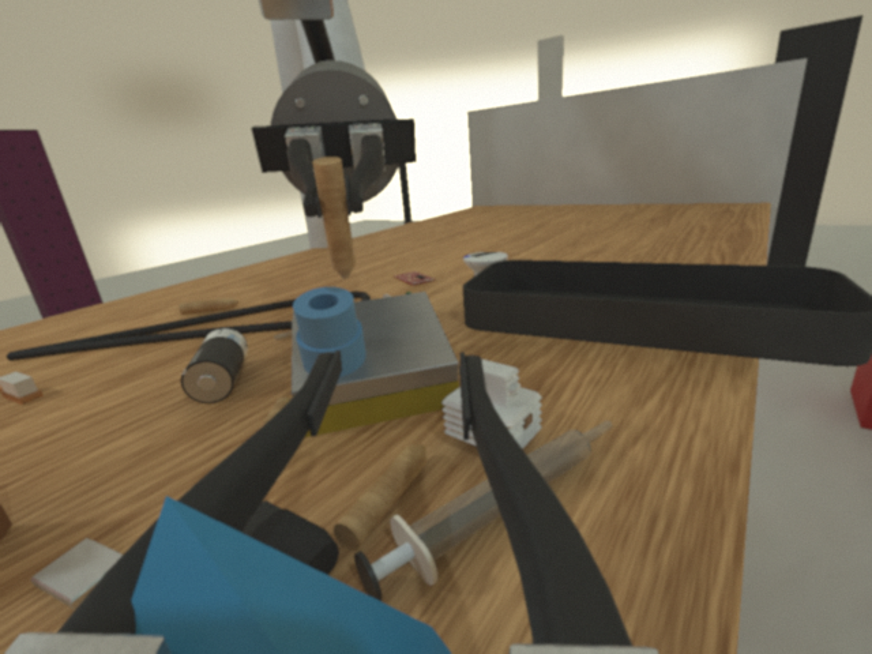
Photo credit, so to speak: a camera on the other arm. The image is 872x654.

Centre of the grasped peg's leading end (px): (345, 277)
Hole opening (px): (323, 301)
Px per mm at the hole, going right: 2.4
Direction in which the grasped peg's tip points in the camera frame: [0.02, 0.81, 0.58]
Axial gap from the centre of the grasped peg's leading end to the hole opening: 8 mm
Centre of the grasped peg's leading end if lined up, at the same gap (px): (320, 286)
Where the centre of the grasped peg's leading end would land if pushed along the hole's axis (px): (347, 292)

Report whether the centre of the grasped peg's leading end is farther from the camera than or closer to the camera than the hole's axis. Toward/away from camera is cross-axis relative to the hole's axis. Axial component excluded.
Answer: Farther
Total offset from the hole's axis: 12 mm
